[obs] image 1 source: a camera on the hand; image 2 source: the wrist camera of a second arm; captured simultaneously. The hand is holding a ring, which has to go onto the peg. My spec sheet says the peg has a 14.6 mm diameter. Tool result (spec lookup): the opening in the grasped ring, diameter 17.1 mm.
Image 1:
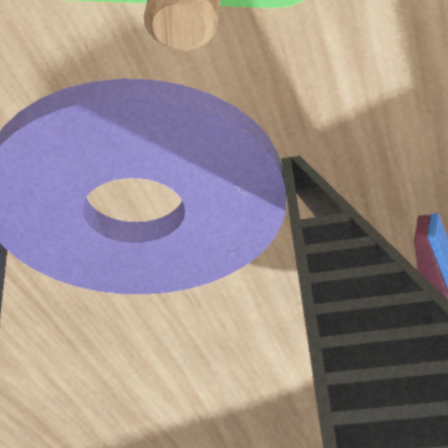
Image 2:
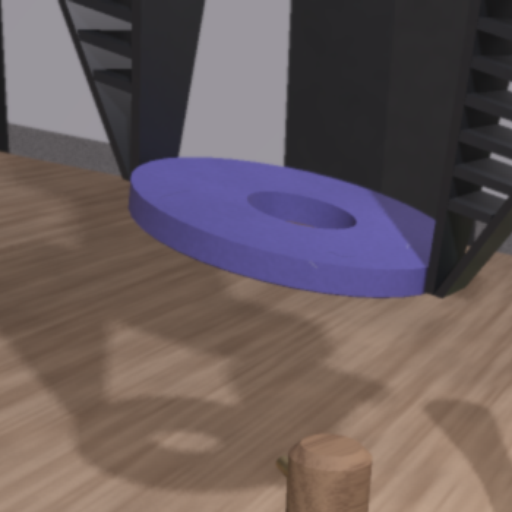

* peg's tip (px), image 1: [179, 27]
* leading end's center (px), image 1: [134, 190]
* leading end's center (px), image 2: [298, 238]
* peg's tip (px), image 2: [331, 444]
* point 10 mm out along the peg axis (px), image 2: [334, 392]
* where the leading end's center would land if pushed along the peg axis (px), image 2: [288, 447]
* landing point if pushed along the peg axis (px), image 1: [161, 53]
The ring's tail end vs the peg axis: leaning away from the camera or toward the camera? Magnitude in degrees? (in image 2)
toward, 4°
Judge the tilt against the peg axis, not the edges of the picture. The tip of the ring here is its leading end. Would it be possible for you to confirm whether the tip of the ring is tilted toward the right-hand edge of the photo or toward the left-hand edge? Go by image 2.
It is tilted toward the left-hand edge.
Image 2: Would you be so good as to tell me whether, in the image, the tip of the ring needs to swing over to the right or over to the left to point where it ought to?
It needs to swing 6° over to the right.
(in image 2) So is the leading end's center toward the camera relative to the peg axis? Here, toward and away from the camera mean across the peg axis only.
yes
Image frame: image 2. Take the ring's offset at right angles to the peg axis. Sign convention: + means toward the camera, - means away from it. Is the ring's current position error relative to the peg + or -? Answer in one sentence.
The error is +.
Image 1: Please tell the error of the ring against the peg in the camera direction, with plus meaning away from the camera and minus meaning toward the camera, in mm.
+7.3 mm
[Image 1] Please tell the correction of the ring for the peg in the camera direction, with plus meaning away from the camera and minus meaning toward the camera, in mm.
-7.3 mm
